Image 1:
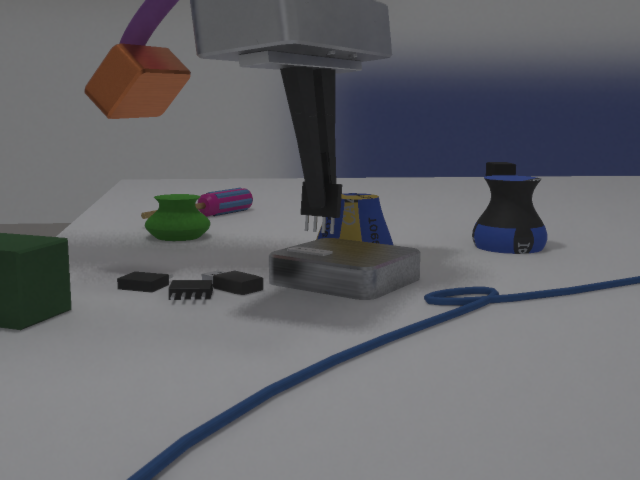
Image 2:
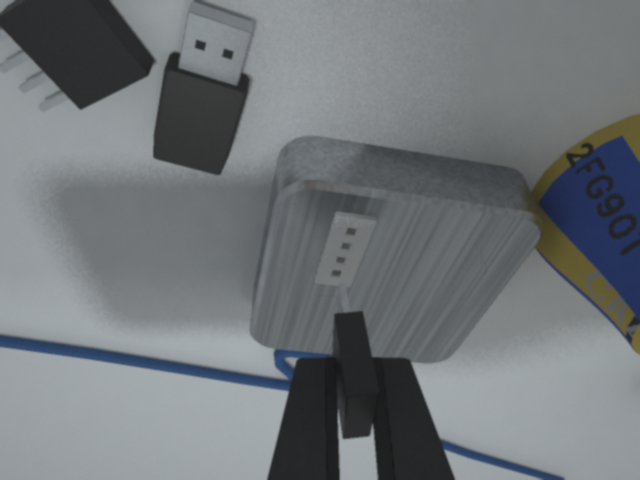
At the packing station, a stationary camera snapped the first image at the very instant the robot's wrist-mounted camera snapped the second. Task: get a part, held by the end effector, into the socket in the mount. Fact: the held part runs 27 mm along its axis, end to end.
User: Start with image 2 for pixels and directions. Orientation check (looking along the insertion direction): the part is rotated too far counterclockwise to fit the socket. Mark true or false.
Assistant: True
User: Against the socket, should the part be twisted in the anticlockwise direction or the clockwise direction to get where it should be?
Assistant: clockwise
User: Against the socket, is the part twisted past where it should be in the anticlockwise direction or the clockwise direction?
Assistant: anticlockwise
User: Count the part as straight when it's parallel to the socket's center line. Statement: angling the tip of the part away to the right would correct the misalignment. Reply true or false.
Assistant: true
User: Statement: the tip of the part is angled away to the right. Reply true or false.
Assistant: false
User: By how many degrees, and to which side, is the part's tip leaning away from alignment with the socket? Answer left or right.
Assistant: 5.7 degrees, left
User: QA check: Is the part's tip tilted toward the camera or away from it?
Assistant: The tip is tilted 1.9° toward the camera.
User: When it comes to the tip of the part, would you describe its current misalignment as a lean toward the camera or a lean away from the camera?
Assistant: Toward
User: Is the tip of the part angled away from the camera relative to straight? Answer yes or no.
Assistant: no
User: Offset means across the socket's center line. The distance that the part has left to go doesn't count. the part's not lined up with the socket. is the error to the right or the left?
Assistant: to the left
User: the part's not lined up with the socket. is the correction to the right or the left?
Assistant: to the right
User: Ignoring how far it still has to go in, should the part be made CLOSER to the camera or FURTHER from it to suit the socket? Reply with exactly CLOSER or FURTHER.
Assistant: CLOSER
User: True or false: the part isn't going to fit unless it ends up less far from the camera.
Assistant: True
